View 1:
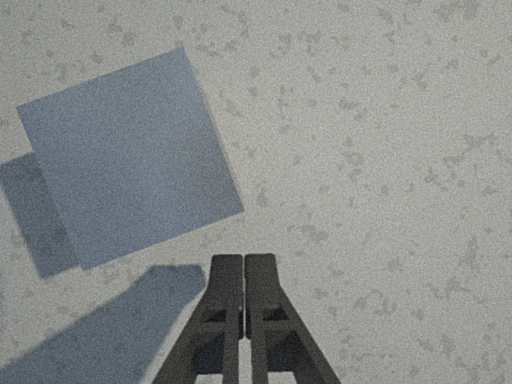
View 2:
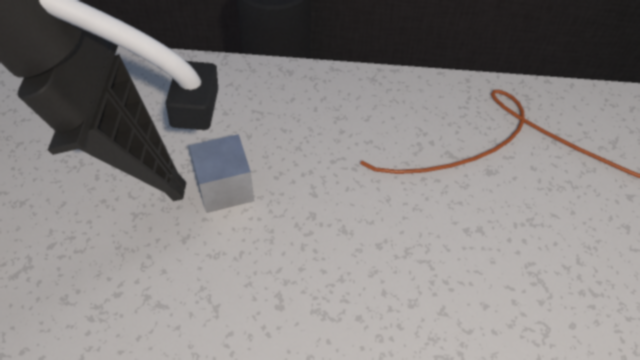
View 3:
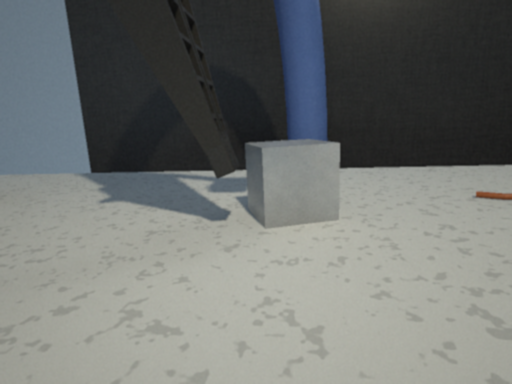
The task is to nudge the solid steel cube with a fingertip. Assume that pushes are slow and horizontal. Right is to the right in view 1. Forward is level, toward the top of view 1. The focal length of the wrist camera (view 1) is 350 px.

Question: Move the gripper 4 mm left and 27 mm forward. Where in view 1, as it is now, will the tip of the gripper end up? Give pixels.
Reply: (230, 177)

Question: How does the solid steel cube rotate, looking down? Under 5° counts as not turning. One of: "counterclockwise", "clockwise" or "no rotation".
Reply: counterclockwise

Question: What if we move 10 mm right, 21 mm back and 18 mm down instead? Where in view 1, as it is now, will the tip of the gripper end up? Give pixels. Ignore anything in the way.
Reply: (272, 313)

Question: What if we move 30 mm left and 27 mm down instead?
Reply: (162, 249)

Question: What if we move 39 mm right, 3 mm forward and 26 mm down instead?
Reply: (347, 241)
